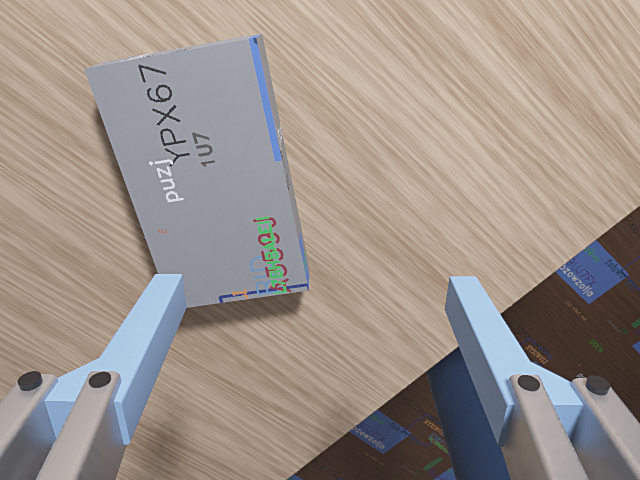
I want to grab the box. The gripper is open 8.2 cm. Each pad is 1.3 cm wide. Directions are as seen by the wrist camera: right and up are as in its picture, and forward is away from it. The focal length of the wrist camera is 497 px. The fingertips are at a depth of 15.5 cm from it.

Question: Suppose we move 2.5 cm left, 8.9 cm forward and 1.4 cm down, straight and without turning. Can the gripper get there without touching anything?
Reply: Yes

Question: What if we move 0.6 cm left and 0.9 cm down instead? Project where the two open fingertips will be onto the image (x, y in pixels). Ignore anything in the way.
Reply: (165, 322) and (427, 324)

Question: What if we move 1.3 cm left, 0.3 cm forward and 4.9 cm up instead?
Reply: (145, 135) and (404, 137)

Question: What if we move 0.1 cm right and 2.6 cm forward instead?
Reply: (206, 284) and (431, 286)

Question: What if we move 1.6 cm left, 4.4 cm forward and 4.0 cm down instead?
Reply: (174, 379) and (378, 380)

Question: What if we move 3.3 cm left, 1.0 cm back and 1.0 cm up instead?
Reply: (64, 259) and (344, 262)

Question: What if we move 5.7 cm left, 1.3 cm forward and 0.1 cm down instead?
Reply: (26, 290) and (269, 292)

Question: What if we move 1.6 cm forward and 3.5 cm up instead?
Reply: (197, 184) and (435, 187)

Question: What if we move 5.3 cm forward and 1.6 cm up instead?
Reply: (219, 239) and (414, 241)
